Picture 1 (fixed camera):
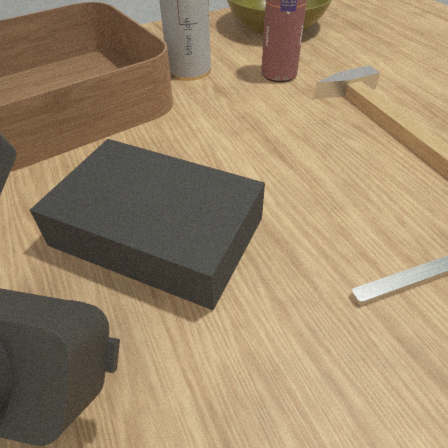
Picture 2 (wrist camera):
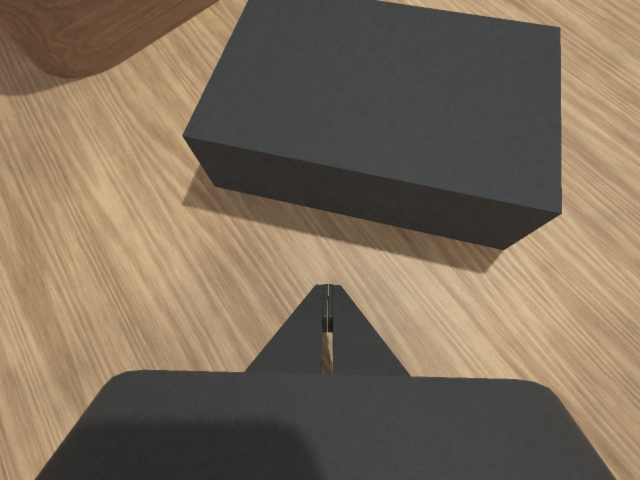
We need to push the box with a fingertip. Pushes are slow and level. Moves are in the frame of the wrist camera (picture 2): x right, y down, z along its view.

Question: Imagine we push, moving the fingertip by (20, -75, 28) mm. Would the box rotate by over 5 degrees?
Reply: No.

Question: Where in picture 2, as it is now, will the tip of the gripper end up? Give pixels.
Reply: (363, 145)

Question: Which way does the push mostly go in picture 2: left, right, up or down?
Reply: up

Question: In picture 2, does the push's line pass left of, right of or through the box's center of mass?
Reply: Through it

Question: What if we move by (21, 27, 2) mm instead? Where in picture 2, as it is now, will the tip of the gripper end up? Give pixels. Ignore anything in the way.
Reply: (374, 348)

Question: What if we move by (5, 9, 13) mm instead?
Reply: (337, 305)
